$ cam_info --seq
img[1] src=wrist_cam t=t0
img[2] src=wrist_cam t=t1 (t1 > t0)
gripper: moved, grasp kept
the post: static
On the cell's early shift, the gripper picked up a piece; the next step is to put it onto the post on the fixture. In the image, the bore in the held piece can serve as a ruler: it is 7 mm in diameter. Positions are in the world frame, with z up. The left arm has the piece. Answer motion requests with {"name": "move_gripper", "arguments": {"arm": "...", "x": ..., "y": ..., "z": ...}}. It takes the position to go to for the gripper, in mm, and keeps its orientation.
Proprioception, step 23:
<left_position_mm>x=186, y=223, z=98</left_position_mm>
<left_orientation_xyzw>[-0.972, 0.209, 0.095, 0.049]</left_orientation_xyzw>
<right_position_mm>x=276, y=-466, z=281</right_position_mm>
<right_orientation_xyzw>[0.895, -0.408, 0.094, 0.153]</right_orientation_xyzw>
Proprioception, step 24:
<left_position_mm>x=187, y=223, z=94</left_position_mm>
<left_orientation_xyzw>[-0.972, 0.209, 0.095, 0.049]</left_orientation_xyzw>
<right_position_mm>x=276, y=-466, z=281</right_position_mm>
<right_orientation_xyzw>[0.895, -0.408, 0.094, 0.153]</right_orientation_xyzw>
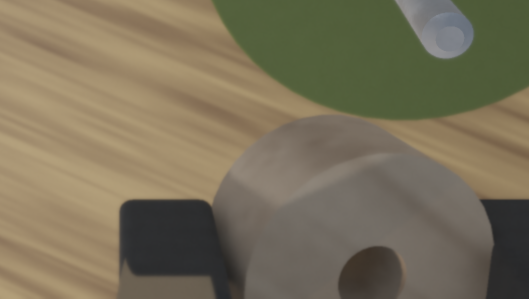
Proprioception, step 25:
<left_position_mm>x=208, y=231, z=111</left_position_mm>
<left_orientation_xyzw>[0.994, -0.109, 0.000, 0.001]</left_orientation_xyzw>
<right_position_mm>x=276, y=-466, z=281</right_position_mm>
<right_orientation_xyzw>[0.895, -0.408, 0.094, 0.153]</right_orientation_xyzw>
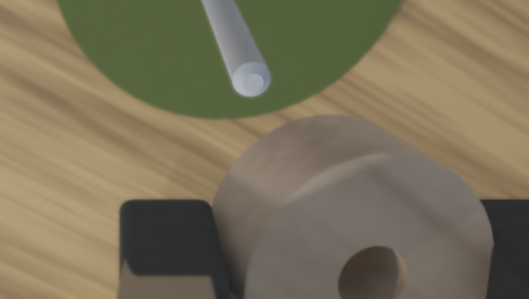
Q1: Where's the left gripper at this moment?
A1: x=208, y=231, z=111

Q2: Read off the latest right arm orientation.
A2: [0.895, -0.408, 0.094, 0.153]

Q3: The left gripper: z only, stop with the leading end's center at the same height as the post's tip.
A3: {"name": "move_gripper", "arguments": {"arm": "left", "x": 208, "y": 231, "z": 74}}
